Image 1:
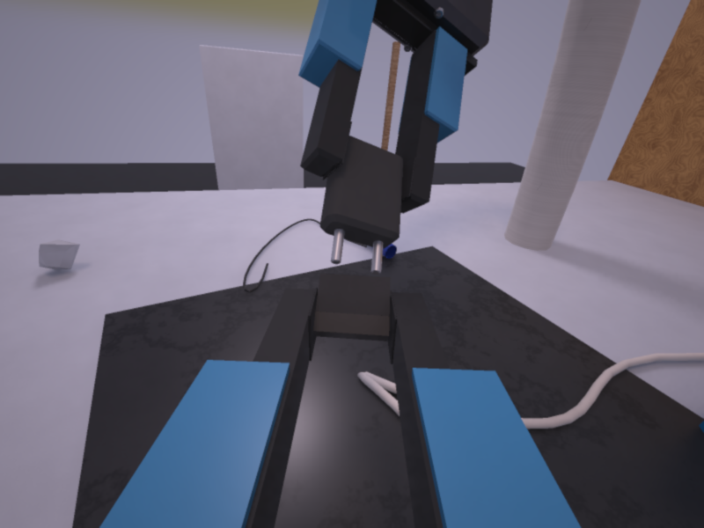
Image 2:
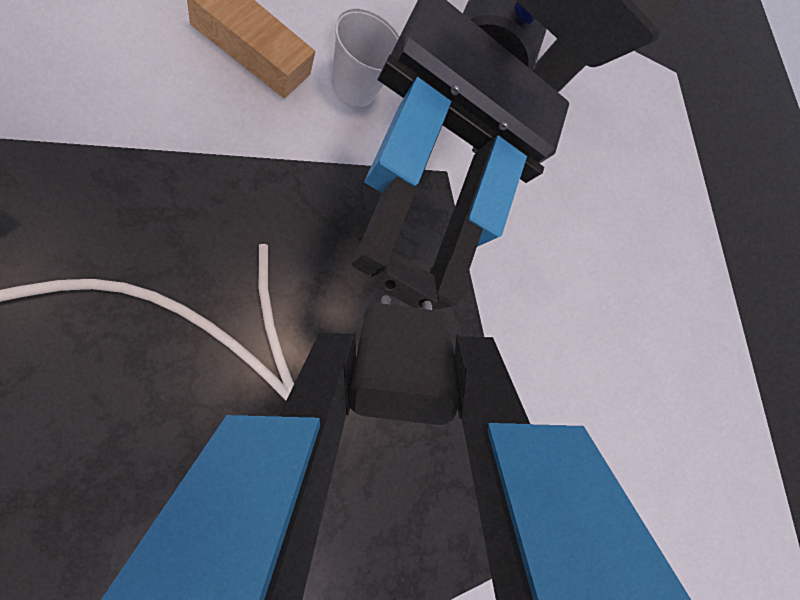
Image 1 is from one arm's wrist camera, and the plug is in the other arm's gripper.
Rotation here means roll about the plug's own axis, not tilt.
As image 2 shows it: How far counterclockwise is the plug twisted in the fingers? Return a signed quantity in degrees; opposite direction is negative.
-7
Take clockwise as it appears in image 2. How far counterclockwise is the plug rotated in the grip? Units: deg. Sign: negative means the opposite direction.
-7
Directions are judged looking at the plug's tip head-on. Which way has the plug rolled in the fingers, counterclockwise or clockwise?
counterclockwise
